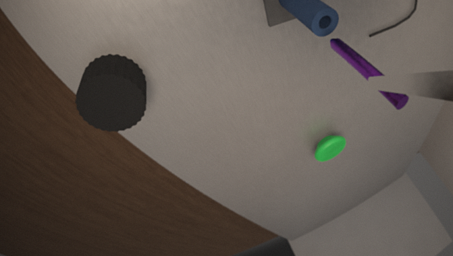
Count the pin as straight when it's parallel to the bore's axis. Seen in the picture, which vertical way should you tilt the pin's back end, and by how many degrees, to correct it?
Down, 2°
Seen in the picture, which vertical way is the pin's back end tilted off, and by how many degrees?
Up, 2°
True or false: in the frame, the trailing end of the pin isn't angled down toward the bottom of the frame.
True
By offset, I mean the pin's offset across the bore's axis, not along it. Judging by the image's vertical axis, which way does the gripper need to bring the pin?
Up
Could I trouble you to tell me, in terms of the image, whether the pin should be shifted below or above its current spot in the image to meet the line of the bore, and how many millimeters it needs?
Above, 6 mm
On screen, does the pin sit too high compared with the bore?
No
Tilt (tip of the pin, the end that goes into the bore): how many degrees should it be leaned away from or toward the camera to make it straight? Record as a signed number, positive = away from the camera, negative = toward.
-3°
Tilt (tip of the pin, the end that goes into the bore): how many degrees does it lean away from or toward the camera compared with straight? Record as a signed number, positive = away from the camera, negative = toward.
3°
